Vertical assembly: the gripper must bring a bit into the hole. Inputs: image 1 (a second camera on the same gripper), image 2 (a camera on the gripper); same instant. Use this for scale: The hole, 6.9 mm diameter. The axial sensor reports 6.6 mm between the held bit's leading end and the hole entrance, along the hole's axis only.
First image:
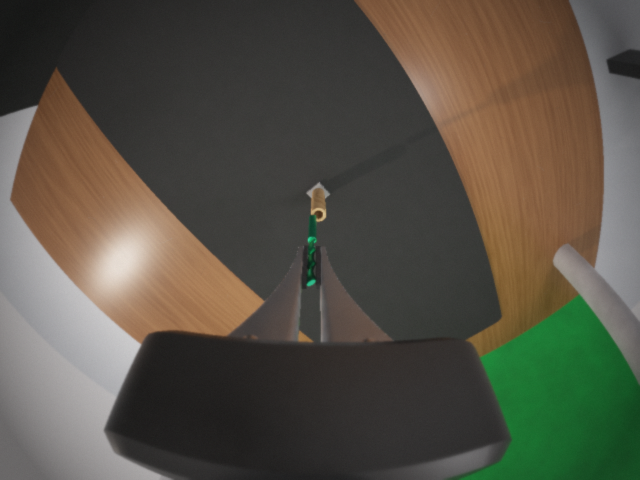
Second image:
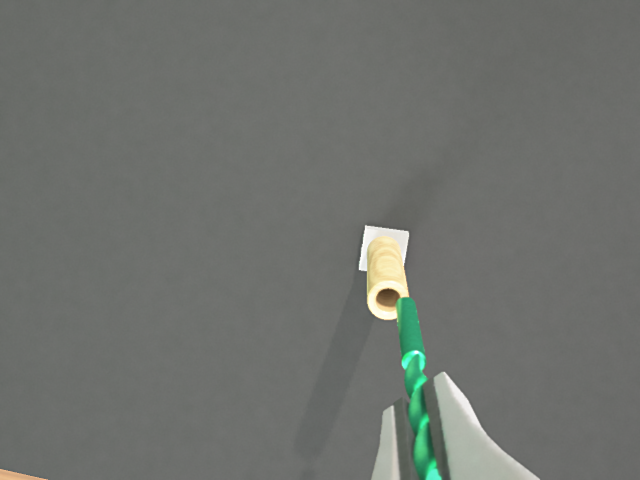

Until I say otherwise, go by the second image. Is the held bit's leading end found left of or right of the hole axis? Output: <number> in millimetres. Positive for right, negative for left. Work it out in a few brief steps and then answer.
Leading end at (405, 305), hole at (388, 301)
Gap along the axis ≈ 6.6 mm
Pushed straight in, it lands at (403, 295)
Its miss has a component of 16.2 px right
Scale that way ≈ 3.75 px/mm
Offset = 16.2 / 3.75 = 4.3 mm
=> 4.3
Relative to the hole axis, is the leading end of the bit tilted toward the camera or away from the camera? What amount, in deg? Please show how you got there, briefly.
If it were straight, the bit would be seen about 23° from end-on
It's seen about 23° from end-on
Its back end leans 23 - 23 = 0°
=> 0°
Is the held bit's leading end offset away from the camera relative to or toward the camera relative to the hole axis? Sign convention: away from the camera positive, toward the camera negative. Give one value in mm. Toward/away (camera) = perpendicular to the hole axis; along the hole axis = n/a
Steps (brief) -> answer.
The second image: leading end at (405, 305), hole at (388, 301)
The first image: leading end at (312, 217), hole at (318, 214)
Let g be the gap along the axis, d the offset away from the second image's camera, and s the offset to the right in the second image
s ≈ 4.3 mm
In the second image it looks 1.4 mm out along the axis: 0.38 g + 0.92 d - 0.03 s = 1.4
In the first image it looks 1.5 mm out along the axis: 0.44 g - 0.75 d - 0.5 s = 1.5
Solving: g = 6.5 mm, d = -1.0 mm
=> -1.0
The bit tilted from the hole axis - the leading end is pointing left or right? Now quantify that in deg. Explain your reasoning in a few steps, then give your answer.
Leading end at (405, 305)
50 mm back along its center line: (421, 409)
If it were straight, that would be at (421, 409)
The difference has a component of 0.3 px left
At about 5.45 px/mm, that's 0.3 / 5.45 = 0.1 mm
Its back end leans asin(0.1 / 50) = 0° that way
=> 0°
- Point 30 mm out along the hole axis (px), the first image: (318, 235)
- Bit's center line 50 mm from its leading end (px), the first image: (311, 257)
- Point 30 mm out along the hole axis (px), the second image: (393, 351)
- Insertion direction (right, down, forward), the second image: [0.06, -0.30, 0.95]
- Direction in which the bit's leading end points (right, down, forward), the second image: [0.06, -0.30, 0.95]
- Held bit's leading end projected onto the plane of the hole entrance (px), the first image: (312, 213)
